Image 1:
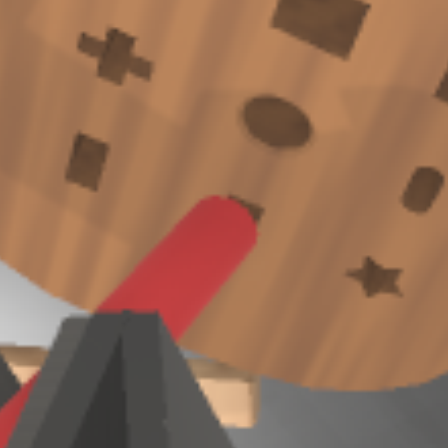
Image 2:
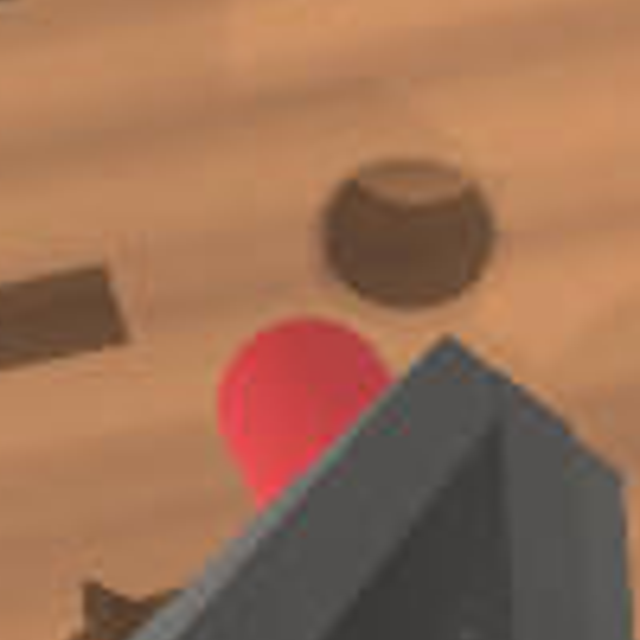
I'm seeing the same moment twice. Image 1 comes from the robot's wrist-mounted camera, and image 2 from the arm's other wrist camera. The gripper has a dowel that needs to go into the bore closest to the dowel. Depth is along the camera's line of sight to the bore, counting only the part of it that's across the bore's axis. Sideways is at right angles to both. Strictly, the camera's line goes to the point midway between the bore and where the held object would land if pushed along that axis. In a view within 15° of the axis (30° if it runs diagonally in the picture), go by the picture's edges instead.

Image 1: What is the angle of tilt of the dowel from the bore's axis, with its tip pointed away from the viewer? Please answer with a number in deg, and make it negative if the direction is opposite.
16
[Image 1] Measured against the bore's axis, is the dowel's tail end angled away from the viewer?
No
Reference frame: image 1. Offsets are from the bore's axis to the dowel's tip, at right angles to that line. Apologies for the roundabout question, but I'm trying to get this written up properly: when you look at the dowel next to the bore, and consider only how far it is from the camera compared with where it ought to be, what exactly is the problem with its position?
It's too far from the camera
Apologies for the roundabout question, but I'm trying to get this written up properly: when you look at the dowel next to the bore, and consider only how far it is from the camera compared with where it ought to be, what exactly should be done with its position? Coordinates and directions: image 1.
Move it closer to the camera
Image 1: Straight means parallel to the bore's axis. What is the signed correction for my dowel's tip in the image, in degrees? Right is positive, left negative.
-10°
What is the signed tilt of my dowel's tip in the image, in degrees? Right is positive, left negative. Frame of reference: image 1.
10°
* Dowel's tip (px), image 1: (224, 227)
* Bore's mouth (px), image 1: (275, 126)
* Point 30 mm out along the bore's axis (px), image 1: (175, 399)
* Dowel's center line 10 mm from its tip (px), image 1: (176, 281)
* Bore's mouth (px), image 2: (408, 243)
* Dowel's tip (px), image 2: (304, 402)
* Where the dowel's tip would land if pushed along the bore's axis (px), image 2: (320, 234)
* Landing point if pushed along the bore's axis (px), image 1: (255, 142)
